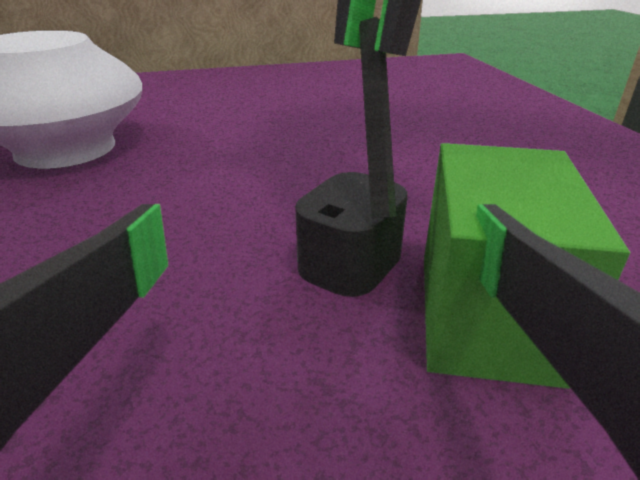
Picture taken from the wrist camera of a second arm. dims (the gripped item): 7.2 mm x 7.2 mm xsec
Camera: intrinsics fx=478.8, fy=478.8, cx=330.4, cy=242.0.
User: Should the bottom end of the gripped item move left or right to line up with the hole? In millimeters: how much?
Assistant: left, 20 mm

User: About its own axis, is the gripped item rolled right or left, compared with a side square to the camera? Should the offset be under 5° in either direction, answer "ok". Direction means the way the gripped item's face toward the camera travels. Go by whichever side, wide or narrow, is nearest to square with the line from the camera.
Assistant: left

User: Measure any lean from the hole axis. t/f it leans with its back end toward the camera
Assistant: false

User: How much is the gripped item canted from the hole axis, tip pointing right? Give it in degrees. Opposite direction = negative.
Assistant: 7

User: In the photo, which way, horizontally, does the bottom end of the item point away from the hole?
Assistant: Right

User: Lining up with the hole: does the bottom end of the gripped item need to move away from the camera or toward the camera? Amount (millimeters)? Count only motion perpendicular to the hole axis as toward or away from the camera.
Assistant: away, 9 mm

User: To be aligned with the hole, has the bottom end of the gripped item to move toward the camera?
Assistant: no
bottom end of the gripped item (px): [384, 217]
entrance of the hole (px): [331, 210]
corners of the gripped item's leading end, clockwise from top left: [371, 218], [378, 217], [396, 216], [389, 217]
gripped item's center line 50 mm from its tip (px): [375, 83]
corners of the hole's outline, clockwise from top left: [317, 212], [328, 203], [345, 209], [334, 218]
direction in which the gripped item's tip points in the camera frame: [0.07, 1.00, 0.05]
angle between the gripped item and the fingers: 23°
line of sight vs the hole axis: 60°
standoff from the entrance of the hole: 4 mm
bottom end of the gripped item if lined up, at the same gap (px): [331, 202]
